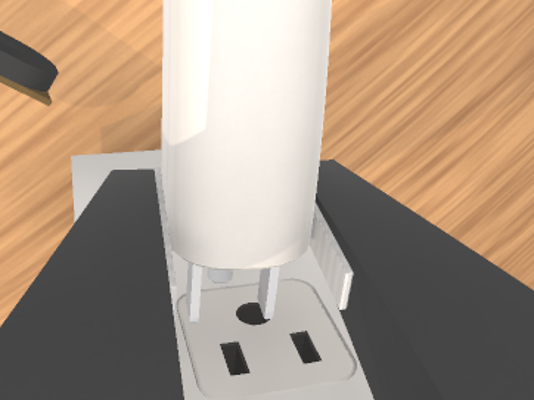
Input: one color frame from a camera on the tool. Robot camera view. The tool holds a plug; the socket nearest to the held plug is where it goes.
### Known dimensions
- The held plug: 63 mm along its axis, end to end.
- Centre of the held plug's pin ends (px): [224, 295]
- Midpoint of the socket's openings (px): [262, 333]
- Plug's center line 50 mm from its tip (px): [240, 15]
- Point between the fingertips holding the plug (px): [223, 179]
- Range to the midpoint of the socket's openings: 11.8 cm
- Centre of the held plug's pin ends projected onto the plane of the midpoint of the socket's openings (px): [222, 317]
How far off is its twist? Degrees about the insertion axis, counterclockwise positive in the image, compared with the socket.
-5
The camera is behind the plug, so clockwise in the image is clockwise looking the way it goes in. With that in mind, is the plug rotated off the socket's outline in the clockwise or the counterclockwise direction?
It's rotated off in the clockwise direction.
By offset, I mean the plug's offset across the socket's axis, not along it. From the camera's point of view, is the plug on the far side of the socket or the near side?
The far side
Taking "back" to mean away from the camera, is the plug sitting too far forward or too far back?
too far back
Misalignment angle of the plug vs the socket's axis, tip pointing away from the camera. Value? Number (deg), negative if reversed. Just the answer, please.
-4
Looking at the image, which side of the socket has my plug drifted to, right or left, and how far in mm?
Left, 7 mm
